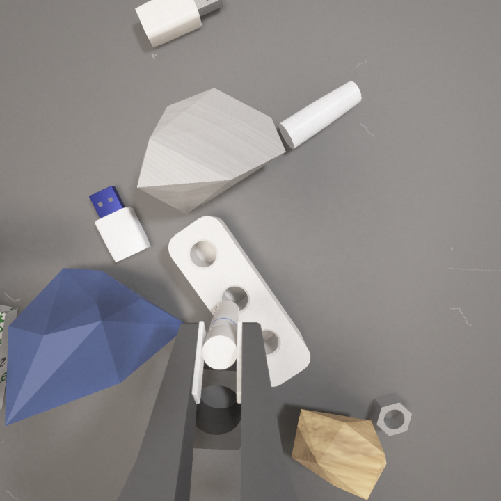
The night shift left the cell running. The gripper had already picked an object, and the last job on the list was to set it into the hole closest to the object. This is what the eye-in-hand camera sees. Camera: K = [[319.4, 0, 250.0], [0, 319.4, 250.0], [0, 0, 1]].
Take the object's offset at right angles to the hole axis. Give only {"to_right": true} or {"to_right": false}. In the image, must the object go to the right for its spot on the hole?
{"to_right": true}
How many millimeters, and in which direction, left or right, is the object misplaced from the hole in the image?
2.4 mm, left
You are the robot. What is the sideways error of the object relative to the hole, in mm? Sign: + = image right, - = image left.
-2.4 mm
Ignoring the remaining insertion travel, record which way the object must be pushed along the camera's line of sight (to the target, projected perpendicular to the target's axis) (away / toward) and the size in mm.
Toward, 5.4 mm
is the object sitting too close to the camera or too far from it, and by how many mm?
too far from the camera, 5.4 mm
